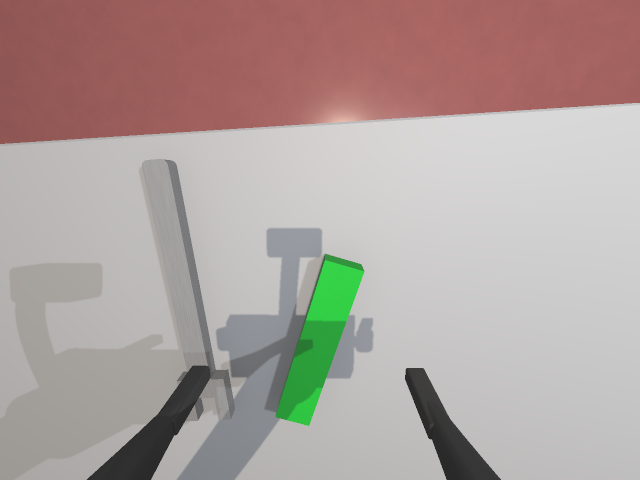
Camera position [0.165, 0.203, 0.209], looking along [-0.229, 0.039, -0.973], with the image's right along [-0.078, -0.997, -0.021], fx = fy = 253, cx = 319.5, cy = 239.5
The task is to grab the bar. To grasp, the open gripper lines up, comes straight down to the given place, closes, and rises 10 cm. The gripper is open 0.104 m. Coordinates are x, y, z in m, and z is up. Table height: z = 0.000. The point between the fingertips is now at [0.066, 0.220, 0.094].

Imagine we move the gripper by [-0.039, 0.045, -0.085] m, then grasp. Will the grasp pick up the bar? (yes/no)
no
